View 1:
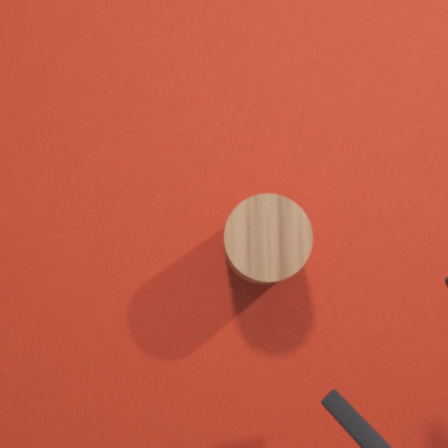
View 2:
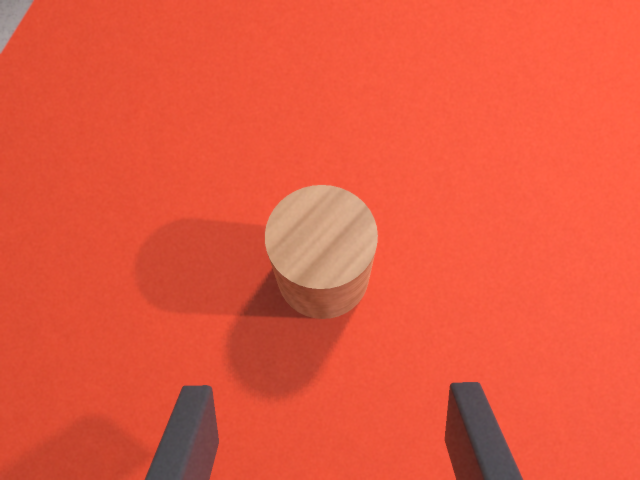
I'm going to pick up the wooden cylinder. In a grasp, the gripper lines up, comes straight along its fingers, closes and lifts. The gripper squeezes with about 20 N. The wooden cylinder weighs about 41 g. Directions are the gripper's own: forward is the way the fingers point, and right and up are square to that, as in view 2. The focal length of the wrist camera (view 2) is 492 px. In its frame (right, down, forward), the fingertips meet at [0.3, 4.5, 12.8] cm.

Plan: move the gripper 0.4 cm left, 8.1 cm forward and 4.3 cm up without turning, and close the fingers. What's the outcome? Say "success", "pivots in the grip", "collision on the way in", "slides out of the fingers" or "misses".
misses
